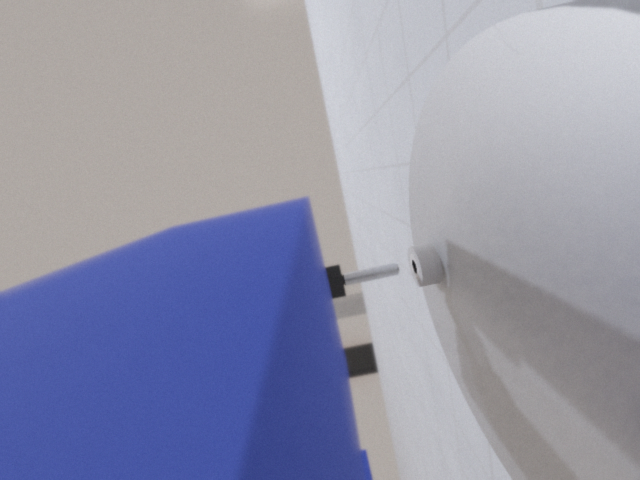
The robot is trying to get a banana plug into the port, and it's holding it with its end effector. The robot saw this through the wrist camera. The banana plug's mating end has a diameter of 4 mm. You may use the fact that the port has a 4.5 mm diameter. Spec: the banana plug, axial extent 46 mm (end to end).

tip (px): [398, 268]
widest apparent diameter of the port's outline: 15 px
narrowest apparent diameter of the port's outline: 4 px
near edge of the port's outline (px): [416, 266]
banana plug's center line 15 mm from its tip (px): [352, 278]
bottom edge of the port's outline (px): [416, 273]
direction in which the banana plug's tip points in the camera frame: [0.98, -0.21, -0.04]
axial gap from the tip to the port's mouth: 5 mm
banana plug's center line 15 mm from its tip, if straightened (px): [352, 278]
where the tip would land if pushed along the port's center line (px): [412, 265]
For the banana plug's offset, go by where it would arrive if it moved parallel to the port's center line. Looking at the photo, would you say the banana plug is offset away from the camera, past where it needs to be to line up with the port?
Yes
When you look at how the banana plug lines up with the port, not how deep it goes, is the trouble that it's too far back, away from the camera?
Yes
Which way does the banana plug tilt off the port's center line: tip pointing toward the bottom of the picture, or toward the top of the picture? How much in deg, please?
0 deg
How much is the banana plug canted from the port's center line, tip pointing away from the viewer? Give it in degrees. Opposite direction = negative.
0
